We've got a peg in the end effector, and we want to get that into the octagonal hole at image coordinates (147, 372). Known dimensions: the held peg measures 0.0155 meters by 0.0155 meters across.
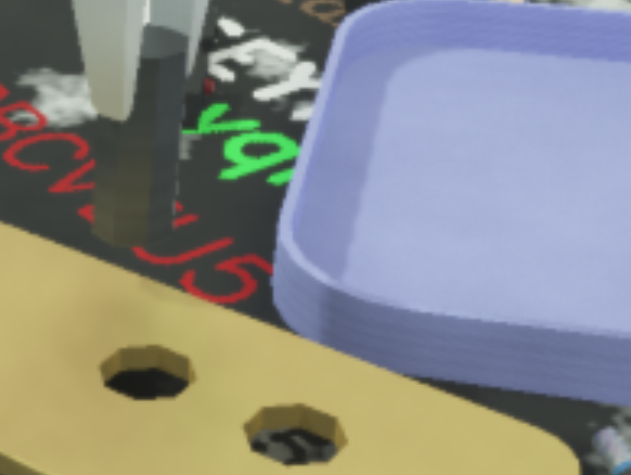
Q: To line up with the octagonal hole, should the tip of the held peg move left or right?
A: Right
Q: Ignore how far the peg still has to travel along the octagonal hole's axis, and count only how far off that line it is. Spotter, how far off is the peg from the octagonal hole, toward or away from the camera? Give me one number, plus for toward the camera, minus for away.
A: -34.5 mm
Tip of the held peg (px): (133, 228)
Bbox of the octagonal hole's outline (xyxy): [99, 345, 196, 400]
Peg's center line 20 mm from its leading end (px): (139, 129)
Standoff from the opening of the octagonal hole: 0.97 cm
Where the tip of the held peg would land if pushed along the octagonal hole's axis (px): (131, 272)
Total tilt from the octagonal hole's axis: 2°
